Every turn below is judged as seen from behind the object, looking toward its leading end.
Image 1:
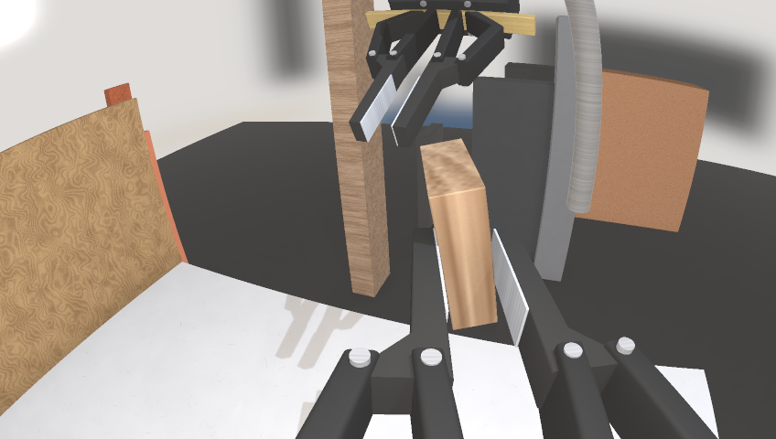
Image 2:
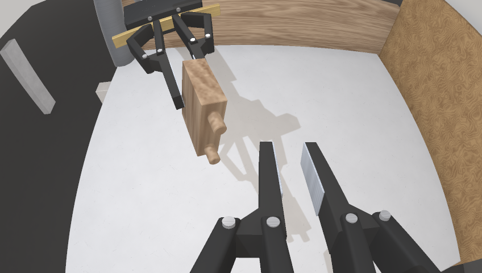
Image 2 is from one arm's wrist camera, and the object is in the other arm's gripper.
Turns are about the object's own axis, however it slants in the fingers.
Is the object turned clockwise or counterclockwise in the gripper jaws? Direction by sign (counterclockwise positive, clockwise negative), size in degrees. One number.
13

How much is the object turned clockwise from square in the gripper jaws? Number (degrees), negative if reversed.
-13
